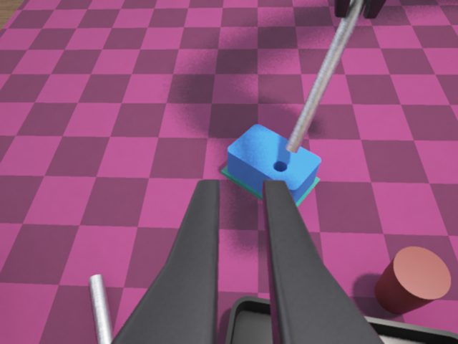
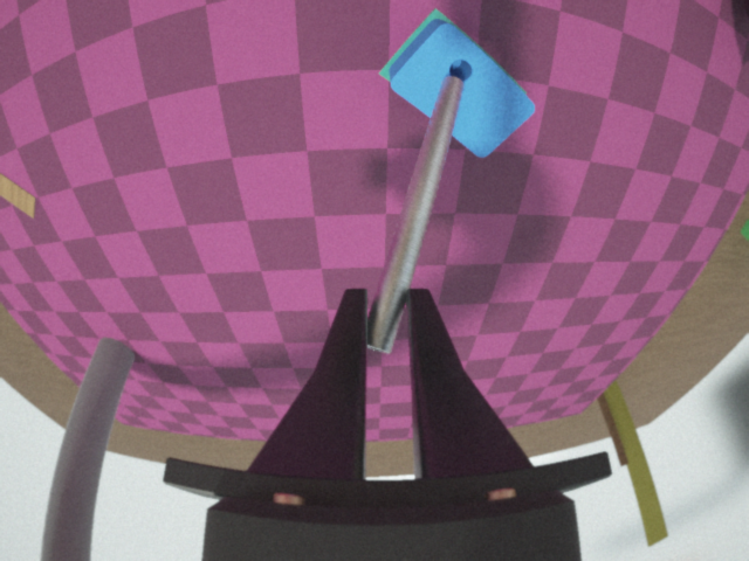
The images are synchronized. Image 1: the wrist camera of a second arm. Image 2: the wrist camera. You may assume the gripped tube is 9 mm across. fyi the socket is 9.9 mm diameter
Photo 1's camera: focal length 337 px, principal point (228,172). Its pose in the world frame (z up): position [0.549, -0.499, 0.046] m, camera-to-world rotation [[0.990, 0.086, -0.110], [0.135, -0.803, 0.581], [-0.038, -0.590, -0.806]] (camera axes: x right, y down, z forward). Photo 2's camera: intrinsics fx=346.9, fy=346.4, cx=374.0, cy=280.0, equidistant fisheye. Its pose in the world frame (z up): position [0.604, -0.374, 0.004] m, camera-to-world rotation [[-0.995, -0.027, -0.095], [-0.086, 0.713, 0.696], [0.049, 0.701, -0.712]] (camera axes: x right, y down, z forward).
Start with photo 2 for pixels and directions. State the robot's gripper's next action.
Swing the gripped tube's back end 17.2° right and 25.4° up in the image, pivoting on its tip. Shift the gripped tube 5.9 mm right and 3.2 mm up in the image. Then slide it straight in.

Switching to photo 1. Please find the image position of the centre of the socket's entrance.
(280,166)

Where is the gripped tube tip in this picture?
(291,150)

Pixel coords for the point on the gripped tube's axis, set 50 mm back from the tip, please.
(323,78)

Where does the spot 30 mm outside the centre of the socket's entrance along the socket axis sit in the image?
(286,135)

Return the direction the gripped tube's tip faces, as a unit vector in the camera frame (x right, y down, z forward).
[-0.33, 0.86, 0.39]

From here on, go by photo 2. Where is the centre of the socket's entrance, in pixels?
(461,70)

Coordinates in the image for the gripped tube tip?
(452,84)

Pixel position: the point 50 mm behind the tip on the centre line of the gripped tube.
(424,184)

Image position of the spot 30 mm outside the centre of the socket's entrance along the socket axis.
(479,91)

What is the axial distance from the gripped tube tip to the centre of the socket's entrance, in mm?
13.3 mm

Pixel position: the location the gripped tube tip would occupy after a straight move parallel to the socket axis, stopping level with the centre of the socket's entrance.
(446,76)

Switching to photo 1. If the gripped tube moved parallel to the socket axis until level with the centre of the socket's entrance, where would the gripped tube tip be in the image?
(288,163)

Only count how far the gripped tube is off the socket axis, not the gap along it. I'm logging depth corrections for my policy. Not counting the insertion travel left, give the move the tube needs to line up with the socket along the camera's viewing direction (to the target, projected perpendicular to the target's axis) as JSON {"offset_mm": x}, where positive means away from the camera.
{"offset_mm": -4.3}
